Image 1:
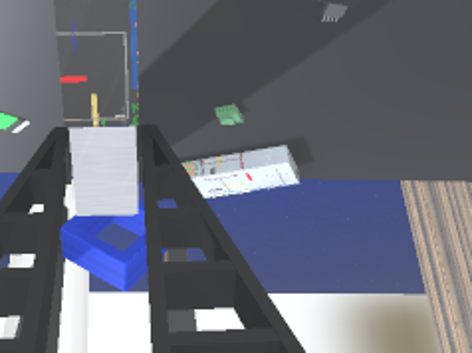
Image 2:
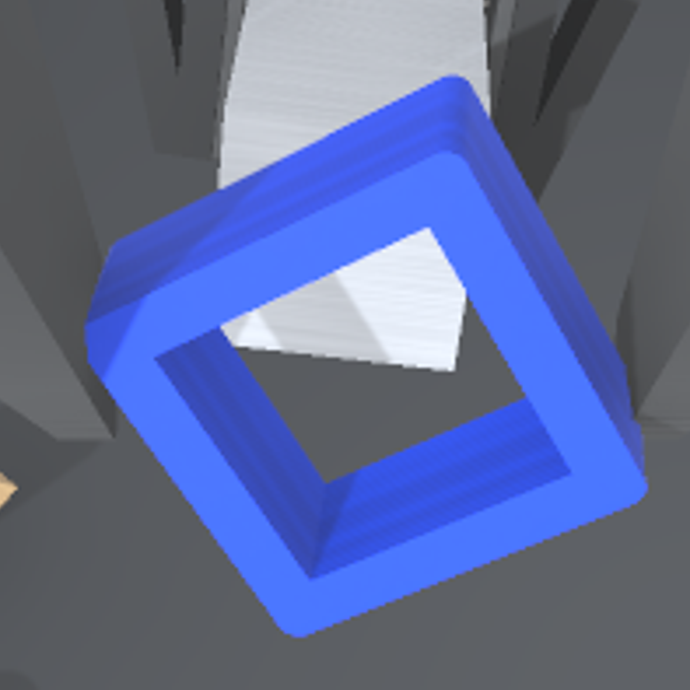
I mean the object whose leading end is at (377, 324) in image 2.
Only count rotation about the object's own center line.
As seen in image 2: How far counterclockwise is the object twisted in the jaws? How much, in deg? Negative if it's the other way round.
29

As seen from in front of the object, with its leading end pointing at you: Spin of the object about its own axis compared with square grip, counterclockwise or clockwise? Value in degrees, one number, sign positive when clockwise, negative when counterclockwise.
29
